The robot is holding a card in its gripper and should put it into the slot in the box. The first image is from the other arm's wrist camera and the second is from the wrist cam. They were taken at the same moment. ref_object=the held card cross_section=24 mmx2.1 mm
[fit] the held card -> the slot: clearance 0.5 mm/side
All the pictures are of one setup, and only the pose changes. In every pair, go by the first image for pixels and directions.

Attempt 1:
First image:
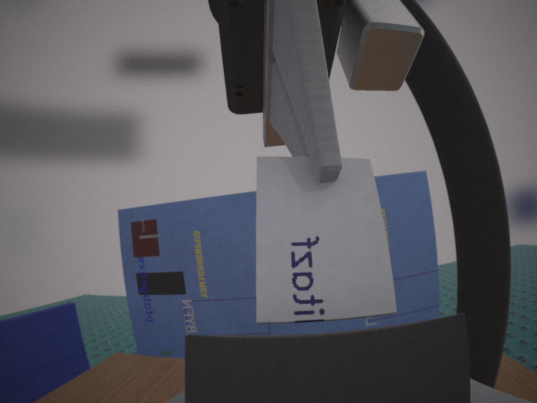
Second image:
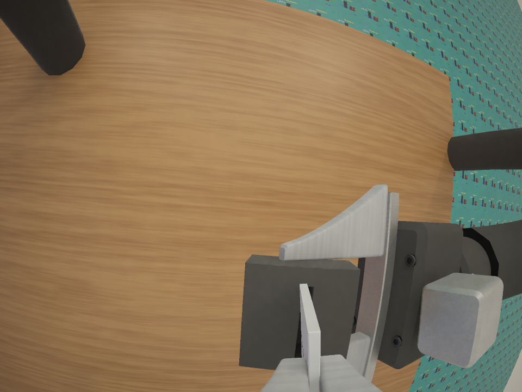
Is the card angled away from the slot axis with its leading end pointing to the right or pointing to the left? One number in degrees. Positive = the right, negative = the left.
0.0
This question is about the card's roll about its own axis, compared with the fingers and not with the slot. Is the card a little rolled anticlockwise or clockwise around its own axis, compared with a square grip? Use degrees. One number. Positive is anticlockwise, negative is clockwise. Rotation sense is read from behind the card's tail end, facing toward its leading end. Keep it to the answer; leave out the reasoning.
0.0
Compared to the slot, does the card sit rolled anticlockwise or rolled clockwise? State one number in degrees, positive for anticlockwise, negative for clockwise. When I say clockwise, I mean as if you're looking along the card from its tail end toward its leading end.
7.6
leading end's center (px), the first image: x=329, y=320

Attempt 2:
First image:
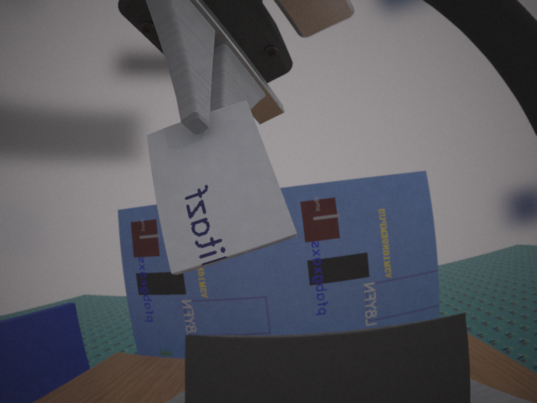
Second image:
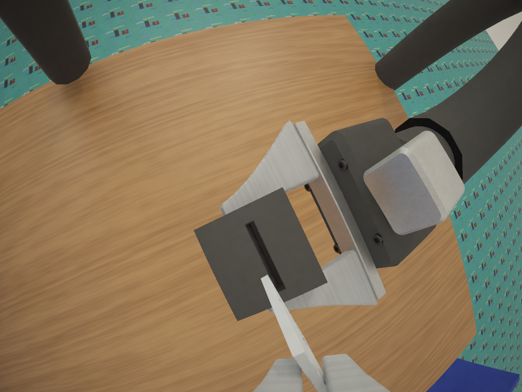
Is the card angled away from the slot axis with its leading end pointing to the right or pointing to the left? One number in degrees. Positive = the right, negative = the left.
17.3
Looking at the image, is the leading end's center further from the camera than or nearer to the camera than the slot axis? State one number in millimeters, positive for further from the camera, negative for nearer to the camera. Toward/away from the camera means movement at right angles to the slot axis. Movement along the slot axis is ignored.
1.1
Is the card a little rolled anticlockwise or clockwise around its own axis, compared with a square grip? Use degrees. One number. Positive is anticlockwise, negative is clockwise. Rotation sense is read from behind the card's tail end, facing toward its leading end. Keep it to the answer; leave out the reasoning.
22.6
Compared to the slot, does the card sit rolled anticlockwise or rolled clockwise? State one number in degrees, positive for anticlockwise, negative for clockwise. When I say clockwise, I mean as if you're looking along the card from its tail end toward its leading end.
2.1
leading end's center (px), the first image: x=233, y=256

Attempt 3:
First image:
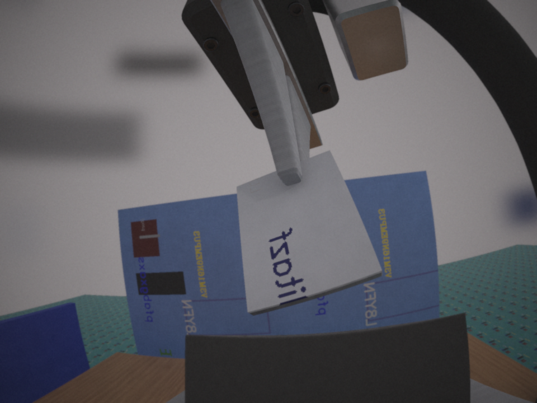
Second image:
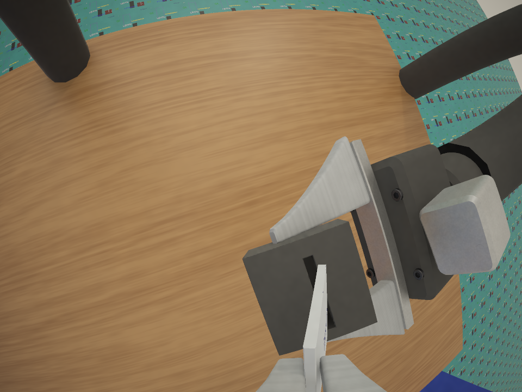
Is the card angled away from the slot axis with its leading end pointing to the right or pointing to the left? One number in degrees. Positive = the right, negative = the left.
9.2
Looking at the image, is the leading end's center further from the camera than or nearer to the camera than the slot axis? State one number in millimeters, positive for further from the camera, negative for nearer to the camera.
0.0
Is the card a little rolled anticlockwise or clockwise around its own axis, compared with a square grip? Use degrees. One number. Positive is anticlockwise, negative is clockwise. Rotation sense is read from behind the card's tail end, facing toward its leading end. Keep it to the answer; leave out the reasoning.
2.0
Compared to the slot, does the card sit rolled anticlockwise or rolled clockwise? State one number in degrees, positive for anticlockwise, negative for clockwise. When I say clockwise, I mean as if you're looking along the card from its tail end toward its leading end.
-14.7
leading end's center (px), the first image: x=314, y=297

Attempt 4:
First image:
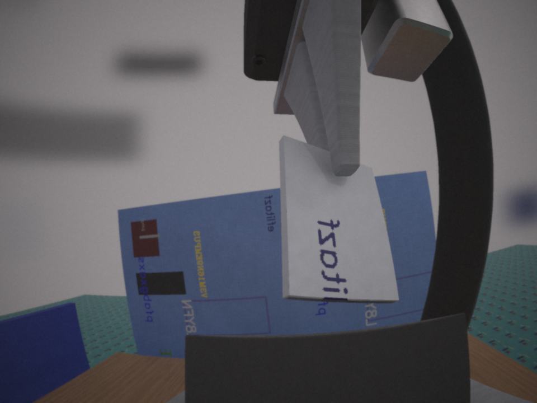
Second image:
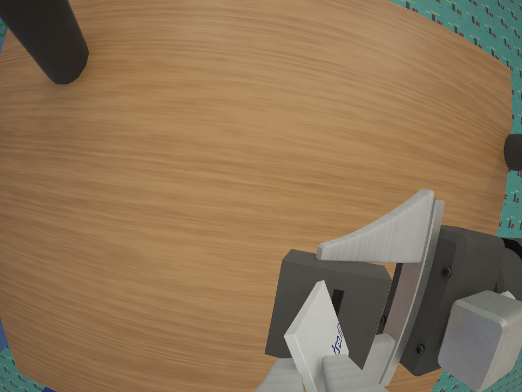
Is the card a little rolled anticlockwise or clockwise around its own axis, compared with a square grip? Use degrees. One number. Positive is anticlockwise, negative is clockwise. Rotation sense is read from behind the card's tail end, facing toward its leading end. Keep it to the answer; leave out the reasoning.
17.9
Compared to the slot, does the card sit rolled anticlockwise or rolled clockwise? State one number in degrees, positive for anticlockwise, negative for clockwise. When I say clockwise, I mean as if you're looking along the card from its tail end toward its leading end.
31.1
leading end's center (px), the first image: x=349, y=301

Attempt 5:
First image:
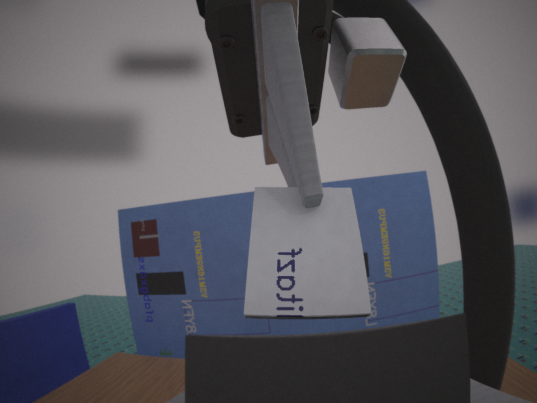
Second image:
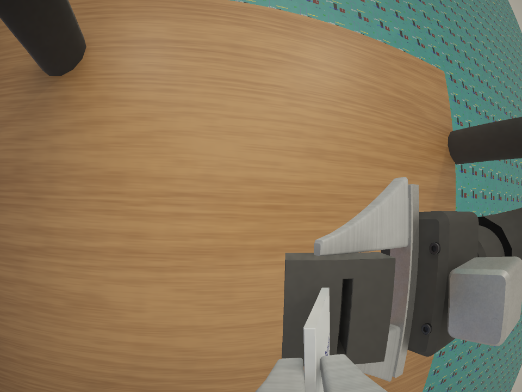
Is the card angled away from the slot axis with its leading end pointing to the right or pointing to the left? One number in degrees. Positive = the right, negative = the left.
-1.1
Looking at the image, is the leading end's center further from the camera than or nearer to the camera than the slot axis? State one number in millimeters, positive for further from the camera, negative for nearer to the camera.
6.0
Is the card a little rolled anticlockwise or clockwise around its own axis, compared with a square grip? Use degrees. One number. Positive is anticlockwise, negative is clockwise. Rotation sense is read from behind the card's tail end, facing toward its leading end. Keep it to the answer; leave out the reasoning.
-0.3
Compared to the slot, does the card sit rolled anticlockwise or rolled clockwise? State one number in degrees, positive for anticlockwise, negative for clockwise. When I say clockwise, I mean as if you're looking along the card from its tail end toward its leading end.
4.3
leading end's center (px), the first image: x=308, y=318
